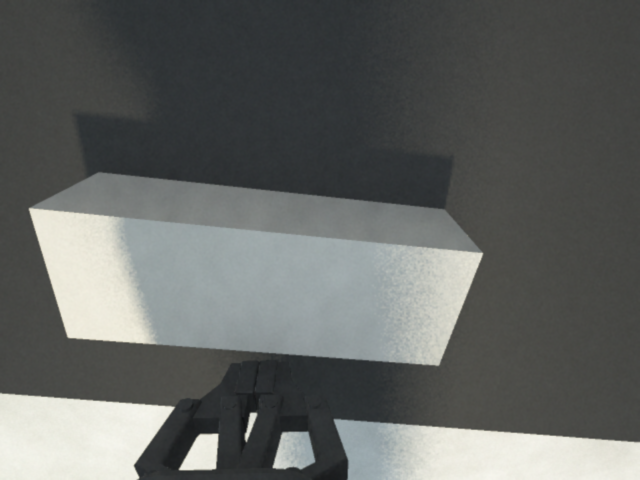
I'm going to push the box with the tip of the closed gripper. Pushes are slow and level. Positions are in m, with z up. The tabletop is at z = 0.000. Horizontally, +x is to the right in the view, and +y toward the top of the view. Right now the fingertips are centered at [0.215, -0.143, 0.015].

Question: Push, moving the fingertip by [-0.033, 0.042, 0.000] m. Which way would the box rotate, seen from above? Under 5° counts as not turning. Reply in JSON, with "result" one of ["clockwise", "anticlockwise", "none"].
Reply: {"result": "clockwise"}

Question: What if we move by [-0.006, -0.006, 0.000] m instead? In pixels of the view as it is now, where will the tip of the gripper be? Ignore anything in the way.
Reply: [248, 380]

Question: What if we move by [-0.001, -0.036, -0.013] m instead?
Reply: [269, 399]
